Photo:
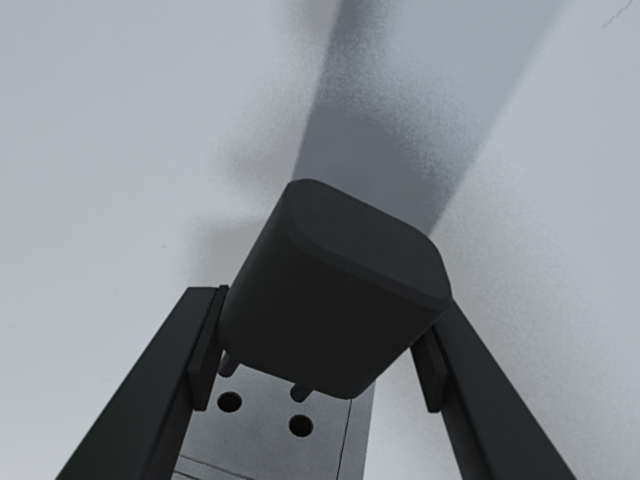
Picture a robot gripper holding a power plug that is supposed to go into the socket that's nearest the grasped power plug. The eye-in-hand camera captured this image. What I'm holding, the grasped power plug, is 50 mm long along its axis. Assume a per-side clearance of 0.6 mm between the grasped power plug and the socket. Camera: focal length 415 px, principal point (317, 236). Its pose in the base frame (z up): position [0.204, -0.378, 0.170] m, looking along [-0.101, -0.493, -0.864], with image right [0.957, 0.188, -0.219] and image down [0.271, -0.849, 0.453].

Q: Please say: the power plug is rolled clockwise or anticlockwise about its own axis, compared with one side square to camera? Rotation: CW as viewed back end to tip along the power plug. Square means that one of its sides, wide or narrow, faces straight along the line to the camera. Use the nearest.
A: anticlockwise

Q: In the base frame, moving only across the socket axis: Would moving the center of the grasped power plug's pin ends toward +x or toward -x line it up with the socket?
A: +x
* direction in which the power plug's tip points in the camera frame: [-0.47, 0.71, 0.52]

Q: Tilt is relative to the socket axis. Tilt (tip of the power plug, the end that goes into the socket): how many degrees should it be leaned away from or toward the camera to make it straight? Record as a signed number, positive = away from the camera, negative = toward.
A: -5°

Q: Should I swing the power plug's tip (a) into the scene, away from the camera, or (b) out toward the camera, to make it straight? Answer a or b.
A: b

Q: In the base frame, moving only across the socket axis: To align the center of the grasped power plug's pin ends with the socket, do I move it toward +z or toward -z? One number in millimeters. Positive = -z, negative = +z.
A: 0

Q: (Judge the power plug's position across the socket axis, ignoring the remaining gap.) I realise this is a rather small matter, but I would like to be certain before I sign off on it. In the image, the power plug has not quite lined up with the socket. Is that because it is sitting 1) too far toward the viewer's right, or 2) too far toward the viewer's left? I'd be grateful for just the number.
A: 2

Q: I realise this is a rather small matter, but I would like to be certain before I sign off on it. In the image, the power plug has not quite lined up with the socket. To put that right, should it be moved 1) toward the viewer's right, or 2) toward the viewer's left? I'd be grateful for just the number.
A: 1

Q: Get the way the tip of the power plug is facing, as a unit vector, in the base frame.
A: [-0.31, -0.95, -0.03]
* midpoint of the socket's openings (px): (265, 413)

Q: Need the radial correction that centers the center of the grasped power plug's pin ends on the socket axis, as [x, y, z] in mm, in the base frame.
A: [2.3, 0.0, 0.0]

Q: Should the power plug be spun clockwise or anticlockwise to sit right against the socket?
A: clockwise

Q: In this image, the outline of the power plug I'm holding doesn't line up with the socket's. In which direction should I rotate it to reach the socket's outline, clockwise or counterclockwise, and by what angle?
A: Clockwise, 13°.
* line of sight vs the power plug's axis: 38°
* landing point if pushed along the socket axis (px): (256, 410)

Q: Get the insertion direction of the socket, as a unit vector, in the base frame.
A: [0.00, -1.00, 0.00]
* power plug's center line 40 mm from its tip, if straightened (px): (286, 243)
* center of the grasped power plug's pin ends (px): (261, 383)
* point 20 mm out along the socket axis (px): (276, 357)

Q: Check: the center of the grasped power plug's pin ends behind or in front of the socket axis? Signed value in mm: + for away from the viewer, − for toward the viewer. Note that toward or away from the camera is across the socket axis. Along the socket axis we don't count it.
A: 0

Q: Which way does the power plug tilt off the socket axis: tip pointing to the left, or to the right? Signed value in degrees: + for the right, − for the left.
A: -17

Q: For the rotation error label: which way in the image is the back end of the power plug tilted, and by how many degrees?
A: Right, 17°
